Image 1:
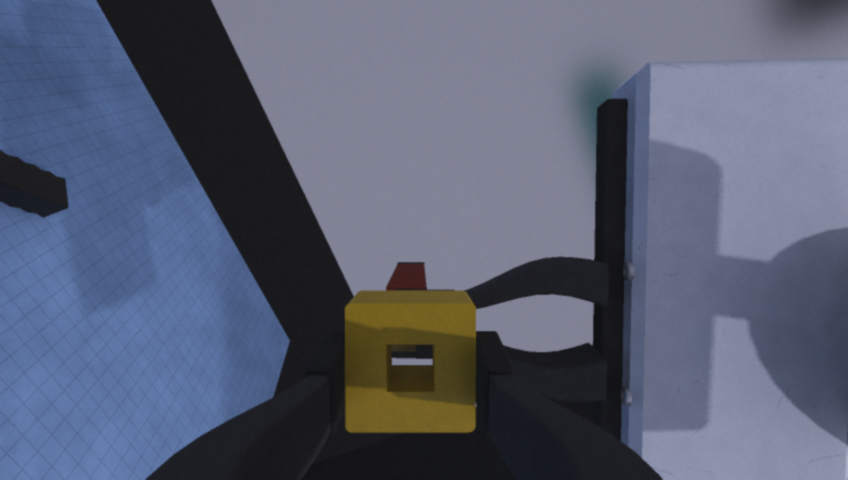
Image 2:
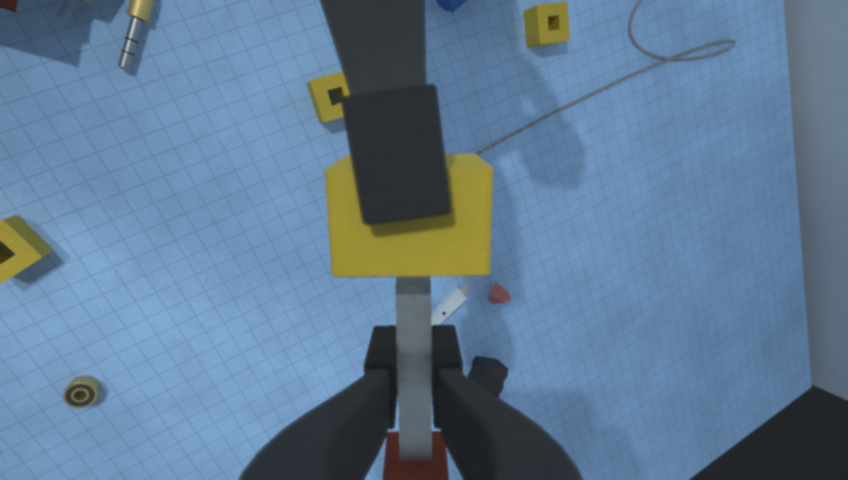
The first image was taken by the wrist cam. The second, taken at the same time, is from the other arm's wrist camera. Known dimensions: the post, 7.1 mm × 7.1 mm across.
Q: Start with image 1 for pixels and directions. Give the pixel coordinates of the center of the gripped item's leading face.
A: (412, 345)

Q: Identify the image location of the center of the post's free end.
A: (401, 337)

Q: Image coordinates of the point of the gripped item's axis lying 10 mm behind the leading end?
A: (411, 356)

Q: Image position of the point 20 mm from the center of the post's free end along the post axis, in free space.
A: (398, 360)

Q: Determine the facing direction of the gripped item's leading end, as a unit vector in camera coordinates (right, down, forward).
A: [-0.01, -0.04, 1.00]

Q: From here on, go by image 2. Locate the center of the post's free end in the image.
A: (413, 279)

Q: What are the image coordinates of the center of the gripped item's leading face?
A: (411, 253)

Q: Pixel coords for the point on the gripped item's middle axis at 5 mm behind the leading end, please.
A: (411, 228)

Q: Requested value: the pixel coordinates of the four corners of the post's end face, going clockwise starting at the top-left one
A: (396, 274), (430, 273), (431, 285), (395, 286)

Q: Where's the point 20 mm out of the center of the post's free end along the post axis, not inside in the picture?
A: (411, 183)

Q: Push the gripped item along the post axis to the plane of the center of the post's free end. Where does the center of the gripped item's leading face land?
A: (412, 284)

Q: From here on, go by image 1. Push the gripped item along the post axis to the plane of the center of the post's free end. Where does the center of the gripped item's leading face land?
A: (412, 338)

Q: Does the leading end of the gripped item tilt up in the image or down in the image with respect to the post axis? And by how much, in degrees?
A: 0.0°

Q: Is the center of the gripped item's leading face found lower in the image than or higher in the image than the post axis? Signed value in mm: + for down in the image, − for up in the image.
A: +0.2

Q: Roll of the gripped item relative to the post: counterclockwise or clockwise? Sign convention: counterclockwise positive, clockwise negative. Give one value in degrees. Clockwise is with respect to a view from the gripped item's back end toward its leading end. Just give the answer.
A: 0.0

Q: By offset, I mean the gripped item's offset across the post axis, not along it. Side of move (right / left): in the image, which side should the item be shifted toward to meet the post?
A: Left

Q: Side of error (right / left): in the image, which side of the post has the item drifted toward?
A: Right
